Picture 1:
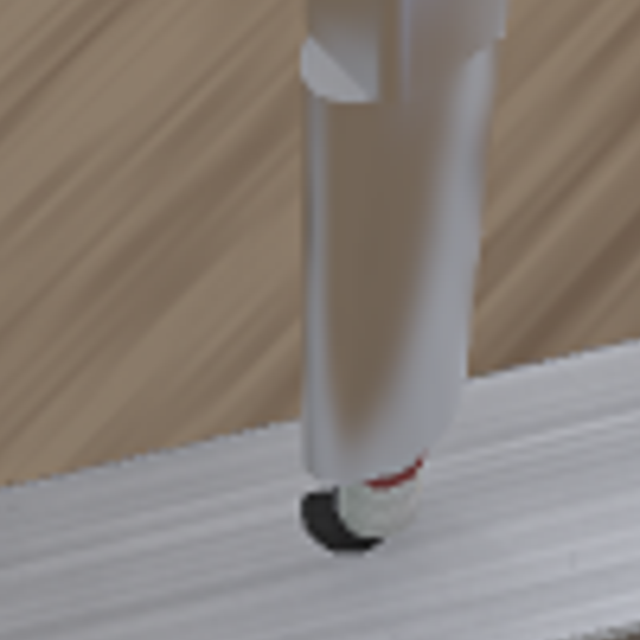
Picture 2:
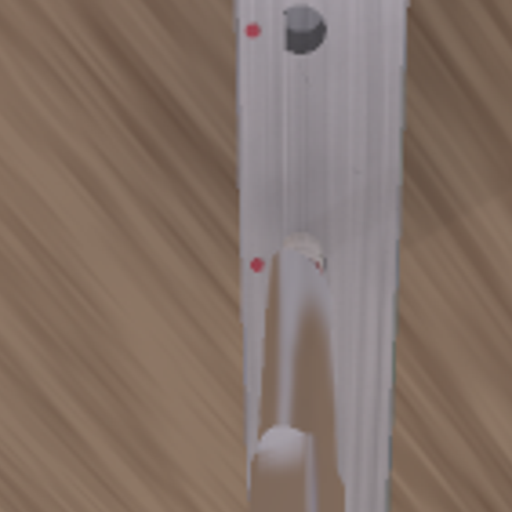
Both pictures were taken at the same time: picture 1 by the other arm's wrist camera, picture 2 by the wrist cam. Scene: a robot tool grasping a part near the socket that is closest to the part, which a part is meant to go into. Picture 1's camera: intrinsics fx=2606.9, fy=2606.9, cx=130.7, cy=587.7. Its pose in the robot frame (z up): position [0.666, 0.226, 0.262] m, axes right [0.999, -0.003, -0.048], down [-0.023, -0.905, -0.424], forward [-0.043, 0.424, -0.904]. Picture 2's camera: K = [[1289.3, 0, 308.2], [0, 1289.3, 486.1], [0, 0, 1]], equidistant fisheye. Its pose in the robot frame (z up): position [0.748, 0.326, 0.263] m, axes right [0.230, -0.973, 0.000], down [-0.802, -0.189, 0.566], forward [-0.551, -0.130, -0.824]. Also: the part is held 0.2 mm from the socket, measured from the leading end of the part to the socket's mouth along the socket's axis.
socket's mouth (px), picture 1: (348, 511)
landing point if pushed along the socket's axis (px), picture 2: (301, 250)
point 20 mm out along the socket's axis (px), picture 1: (356, 370)
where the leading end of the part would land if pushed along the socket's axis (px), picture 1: (377, 504)
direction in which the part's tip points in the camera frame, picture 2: [0.00, -0.58, 0.82]
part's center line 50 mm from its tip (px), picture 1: (402, 80)
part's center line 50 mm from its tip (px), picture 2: (298, 448)
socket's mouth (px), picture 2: (301, 264)
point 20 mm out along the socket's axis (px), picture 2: (300, 329)
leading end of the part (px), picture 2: (301, 251)
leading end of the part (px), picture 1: (377, 503)
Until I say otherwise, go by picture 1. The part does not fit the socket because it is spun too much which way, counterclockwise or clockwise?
counterclockwise
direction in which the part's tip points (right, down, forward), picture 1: [0.06, 0.42, 0.91]
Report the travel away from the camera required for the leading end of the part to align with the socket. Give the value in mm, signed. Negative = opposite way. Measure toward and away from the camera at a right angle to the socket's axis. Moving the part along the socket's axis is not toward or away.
-0.7
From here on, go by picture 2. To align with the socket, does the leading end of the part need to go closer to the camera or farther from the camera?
farther
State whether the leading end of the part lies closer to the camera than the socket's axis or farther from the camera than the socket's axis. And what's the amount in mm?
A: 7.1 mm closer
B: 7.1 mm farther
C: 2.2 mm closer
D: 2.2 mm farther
C
